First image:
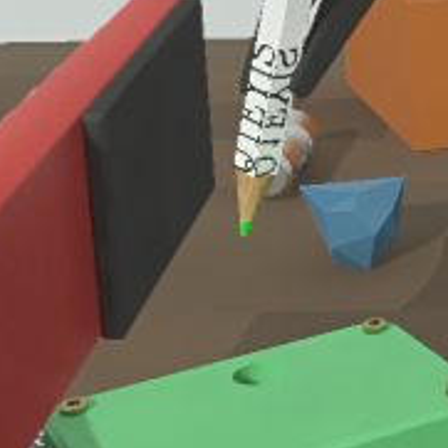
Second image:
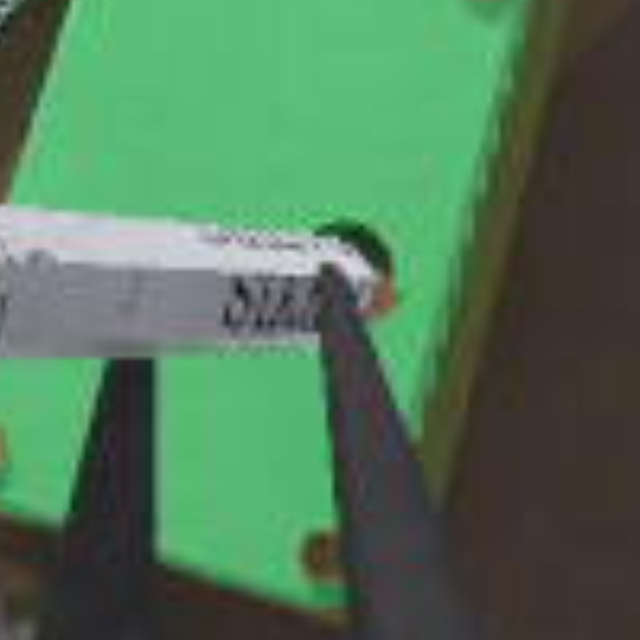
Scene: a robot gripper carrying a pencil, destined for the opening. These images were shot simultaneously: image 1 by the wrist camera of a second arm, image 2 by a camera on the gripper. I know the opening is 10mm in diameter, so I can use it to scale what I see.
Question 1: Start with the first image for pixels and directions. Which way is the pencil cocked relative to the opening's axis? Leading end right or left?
Left

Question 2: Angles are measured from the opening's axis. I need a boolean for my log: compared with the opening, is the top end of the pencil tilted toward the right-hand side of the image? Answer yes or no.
yes

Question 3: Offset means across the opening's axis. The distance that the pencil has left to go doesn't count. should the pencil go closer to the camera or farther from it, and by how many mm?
closer to the camera, 7.0 mm

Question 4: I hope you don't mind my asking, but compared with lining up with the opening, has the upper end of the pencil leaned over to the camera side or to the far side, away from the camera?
Camera side

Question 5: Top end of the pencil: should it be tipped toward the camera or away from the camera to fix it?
away
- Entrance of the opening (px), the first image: (259, 373)
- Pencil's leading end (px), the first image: (244, 234)
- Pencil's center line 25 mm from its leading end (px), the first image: (265, 121)
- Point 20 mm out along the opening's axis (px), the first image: (254, 271)
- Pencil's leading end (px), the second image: (399, 297)
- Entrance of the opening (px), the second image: (344, 271)
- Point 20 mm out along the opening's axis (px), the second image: (329, 266)
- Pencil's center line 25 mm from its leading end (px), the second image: (281, 293)
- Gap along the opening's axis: 24.9 mm
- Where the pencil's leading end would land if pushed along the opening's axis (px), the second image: (410, 299)
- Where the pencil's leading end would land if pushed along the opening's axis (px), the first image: (249, 359)

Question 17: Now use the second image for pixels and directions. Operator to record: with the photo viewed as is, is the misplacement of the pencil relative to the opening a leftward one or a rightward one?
Rightward

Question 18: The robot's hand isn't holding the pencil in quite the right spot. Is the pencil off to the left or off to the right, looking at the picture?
It's off to the right.

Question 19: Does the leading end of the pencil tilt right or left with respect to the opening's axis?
Right

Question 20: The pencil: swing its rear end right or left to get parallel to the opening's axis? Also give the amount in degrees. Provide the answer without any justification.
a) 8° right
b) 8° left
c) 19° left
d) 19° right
d
